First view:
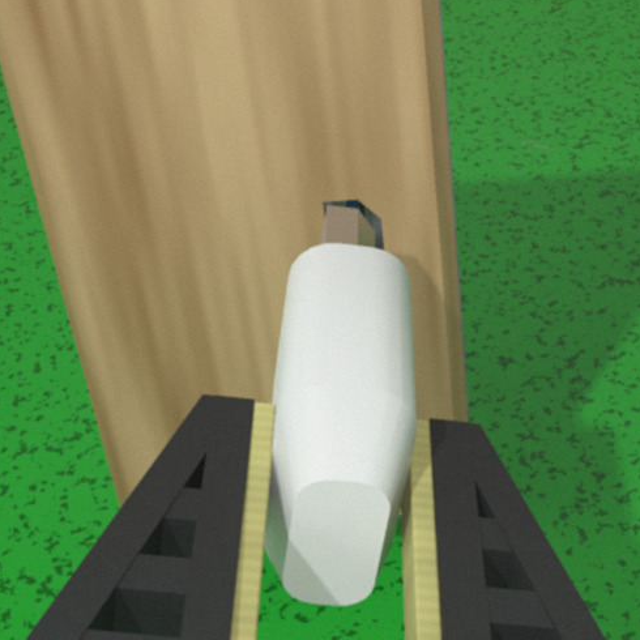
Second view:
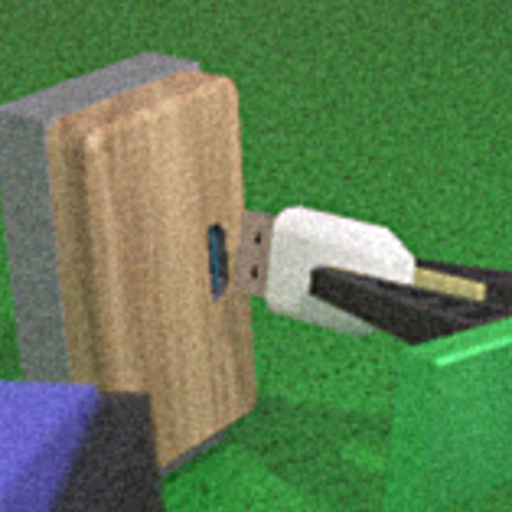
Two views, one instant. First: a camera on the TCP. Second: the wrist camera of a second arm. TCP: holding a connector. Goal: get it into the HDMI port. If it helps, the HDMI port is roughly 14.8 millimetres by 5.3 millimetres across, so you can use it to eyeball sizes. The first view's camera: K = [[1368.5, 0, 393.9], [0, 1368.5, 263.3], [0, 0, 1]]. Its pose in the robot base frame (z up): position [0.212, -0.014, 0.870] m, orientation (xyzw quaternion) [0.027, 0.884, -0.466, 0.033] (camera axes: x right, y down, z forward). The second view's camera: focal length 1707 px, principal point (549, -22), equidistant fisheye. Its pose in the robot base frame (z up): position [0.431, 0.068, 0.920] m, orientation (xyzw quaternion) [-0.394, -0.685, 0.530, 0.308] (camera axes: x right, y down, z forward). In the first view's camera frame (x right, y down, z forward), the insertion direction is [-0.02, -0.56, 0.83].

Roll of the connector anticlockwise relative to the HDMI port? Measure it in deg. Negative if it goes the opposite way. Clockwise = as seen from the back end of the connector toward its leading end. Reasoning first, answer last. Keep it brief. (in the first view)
Across its leading end, its midline runs from (317, 269) to (366, 275)
Matched to the HDMI port, that would run from (317, 274) to (367, 270)
So it's rolled about 14° clockwise
Answer: -14
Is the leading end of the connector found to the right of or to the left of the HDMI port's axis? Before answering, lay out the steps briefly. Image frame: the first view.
Leading end at (342, 272), HDMI port at (358, 264)
Gap along the axis ≈ 7.6 mm
Pushed straight in, it lands at (343, 226)
Its miss has a component of 15.8 px to the left
Scale that way ≈ 10.48 px/mm
Offset = 15.8 / 10.48 = 1.5 mm
Answer: left
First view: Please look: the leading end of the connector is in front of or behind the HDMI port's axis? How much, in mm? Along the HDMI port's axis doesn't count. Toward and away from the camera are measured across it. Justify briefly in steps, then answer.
The first view: leading end at (342, 272), HDMI port at (358, 264)
The second view: leading end at (245, 248), HDMI port at (218, 260)
Let g be the gap along the axis, d the offset away from the first view's camera, and s the offset to the right in the first view
s ≈ -1.5 mm
In the first view it looks 0.7 mm out along the axis: 0.57 g + 0.82 d + 0.01 s = 0.7
In the second view it looks -3.4 mm across the axis (down is positive): 0.92 d - 0.4 s = -3.4
Solving: g = 7.5 mm, d = -4.3 mm
Answer: 4.3 mm in front
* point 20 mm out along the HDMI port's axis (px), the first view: (357, 399)
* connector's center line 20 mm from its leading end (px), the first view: (338, 418)
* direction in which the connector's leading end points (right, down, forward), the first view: [-0.02, -0.56, 0.83]
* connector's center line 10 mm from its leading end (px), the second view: (290, 260)
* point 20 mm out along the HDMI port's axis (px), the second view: (305, 285)
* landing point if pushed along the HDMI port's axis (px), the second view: (213, 239)
